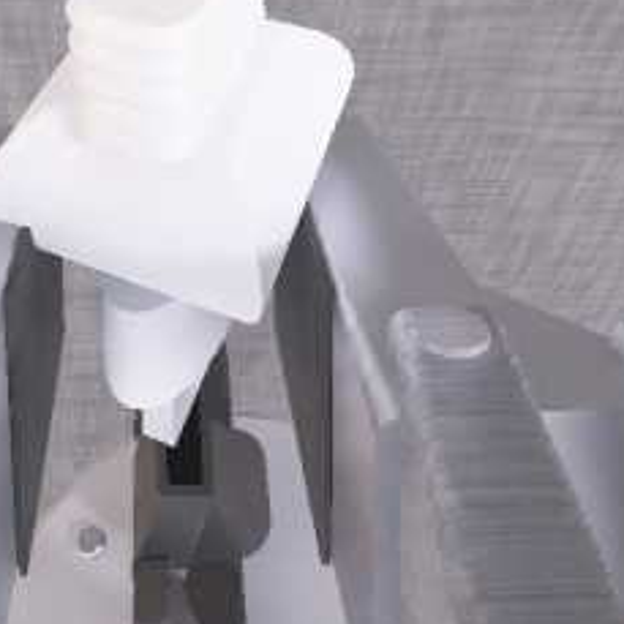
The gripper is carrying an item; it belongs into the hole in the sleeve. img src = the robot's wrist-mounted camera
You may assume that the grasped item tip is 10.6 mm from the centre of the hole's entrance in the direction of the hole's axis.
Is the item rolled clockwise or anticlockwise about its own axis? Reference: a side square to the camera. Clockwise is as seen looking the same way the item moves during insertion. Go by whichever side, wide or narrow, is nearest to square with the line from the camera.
Clockwise

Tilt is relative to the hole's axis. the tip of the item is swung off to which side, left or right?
right

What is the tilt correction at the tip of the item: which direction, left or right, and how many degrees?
Left, 8.9°

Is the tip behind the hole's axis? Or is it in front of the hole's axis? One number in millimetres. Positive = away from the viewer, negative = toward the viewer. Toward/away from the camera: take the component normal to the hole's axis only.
-2.3

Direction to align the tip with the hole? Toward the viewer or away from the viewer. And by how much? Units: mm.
2.3 mm away

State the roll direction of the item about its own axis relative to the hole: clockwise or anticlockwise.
Clockwise

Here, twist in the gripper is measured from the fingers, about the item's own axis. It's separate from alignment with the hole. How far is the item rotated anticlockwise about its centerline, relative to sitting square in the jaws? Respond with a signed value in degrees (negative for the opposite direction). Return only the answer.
-24.0

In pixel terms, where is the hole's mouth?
[183, 430]

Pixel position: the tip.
[180, 393]

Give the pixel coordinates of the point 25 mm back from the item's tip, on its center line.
[178, 248]

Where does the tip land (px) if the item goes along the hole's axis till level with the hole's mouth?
[165, 443]
